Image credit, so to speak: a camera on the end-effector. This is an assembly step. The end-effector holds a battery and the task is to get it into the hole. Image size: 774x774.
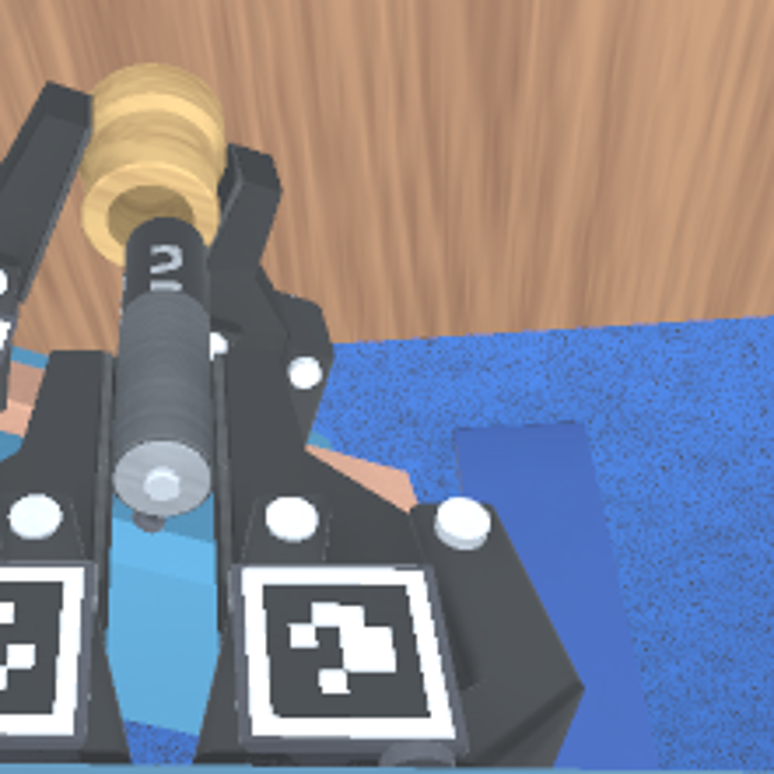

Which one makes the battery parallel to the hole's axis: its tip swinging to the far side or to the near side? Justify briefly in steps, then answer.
Tip at [165, 250]
30 mm back along its center line: [163, 392]
If it were straight, that would be at [165, 422]
The difference has a component of 27.6 px to the near side
At about 6.42 px/mm, that's 27.6 / 6.42 = 4.3 mm
Its rear end leans asin(4.3 / 30) = 8° that way, so its tip points to the far side
Answer: near side

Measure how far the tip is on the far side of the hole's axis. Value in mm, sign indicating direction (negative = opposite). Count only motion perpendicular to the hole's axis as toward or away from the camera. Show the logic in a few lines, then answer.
Tip at [165, 250], hole at [150, 220]
Gap along the axis ≈ 4.7 mm
Pushed straight in, it lands at [165, 228]
Its miss has a component of 7.4 px to the far side
Scale that way ≈ 6.05 px/mm
Offset = 7.4 / 6.05 = 1.2 mm
Answer: 1.2

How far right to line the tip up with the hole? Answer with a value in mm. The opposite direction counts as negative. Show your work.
Tip at [165, 250], hole at [150, 220]
Gap along the axis ≈ 4.7 mm
Pushed straight in, it lands at [165, 228]
Its miss has a component of 15.7 px right
Scale that way ≈ 7.62 px/mm
Offset = 15.7 / 7.62 = 2.1 mm
Answer: -2.1

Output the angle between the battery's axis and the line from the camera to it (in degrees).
31 deg

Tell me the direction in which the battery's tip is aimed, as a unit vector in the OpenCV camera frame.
[0.03, -0.52, 0.85]

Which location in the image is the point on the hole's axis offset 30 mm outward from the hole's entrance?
[147, 383]

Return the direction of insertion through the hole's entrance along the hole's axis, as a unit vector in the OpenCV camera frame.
[0.02, -0.64, 0.77]
